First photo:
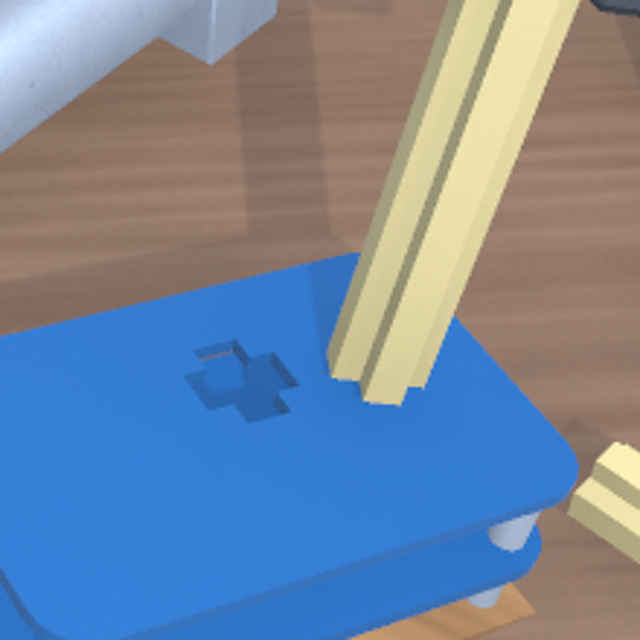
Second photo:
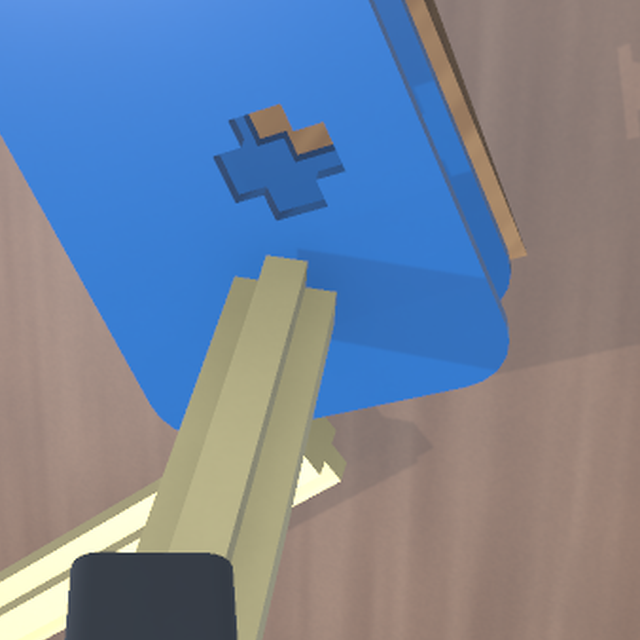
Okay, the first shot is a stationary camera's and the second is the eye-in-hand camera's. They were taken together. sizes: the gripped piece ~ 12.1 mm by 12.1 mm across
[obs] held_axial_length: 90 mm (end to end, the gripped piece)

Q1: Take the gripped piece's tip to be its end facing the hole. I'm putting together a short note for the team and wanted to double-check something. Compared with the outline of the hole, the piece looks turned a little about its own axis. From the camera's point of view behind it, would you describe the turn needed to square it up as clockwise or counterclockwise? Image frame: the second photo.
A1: Counterclockwise
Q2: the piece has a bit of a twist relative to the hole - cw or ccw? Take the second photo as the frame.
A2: cw
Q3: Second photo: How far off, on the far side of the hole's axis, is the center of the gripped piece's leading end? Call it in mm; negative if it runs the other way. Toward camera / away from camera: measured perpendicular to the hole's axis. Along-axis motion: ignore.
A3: +16.3
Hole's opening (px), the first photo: (241, 380)
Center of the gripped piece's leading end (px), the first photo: (375, 369)
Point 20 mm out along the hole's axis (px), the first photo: (278, 261)
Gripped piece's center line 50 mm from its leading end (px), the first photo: (496, 46)
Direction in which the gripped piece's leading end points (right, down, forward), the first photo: [-0.16, 0.72, 0.68]
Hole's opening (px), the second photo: (278, 163)
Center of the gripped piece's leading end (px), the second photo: (284, 301)
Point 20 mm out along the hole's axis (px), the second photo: (245, 259)
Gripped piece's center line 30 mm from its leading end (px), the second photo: (233, 475)
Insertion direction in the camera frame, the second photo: [0.25, -0.47, 0.85]
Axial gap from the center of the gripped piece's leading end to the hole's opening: 2.4 mm
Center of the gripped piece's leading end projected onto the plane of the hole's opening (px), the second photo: (287, 289)
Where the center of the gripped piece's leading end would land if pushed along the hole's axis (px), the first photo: (370, 383)
